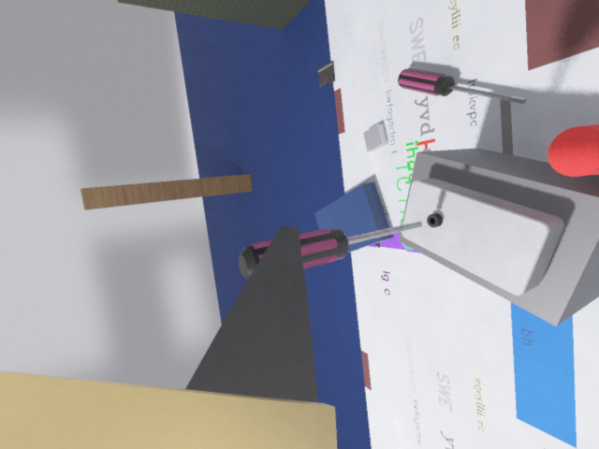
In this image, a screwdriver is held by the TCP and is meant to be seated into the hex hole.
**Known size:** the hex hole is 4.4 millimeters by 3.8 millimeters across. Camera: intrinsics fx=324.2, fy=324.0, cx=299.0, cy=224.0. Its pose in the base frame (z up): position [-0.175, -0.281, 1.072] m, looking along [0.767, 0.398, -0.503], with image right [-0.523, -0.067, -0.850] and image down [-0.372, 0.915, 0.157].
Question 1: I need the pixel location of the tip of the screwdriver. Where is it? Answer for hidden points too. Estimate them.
[420, 224]
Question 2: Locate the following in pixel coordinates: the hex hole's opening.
[432, 221]
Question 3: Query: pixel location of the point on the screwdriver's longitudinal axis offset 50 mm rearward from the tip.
[358, 238]
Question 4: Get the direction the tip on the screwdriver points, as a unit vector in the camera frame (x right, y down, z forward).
[0.85, -0.16, 0.50]
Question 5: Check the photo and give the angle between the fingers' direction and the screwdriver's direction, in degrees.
55°
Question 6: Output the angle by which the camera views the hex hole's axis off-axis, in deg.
38°
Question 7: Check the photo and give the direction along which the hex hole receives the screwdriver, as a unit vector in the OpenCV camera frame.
[0.85, -0.16, 0.50]
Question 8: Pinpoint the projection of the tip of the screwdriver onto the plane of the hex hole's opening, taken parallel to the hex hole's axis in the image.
[430, 221]
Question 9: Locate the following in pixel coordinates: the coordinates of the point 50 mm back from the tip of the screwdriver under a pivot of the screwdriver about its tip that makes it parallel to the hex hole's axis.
[358, 238]
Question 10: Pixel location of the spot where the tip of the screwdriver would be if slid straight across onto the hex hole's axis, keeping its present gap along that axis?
[421, 223]
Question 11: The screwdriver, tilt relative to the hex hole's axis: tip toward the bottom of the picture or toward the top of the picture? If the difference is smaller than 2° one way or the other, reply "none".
none
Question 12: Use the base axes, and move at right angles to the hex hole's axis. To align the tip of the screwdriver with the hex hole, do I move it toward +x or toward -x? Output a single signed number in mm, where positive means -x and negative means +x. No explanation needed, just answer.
0.8
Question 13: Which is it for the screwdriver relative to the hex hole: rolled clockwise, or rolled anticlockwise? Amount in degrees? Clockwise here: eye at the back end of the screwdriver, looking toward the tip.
Hard to tell from this view: probably between 18° clockwise and 28° anticlockwise. A closer look or another angle would help.
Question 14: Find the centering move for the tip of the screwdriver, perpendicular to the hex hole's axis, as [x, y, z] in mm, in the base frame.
[-0.8, -0.7, 0.0]
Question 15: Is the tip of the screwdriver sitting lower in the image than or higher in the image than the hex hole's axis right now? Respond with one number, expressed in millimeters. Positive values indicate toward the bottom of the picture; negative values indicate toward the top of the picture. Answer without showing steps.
0.1
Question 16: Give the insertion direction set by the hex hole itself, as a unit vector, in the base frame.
[0.00, 0.00, -1.00]
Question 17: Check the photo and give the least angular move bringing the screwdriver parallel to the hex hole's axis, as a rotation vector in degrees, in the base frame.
[0, 0, 0]
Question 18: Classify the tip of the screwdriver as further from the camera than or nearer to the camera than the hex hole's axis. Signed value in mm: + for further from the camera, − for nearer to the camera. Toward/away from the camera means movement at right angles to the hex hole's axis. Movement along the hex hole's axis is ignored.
1.1
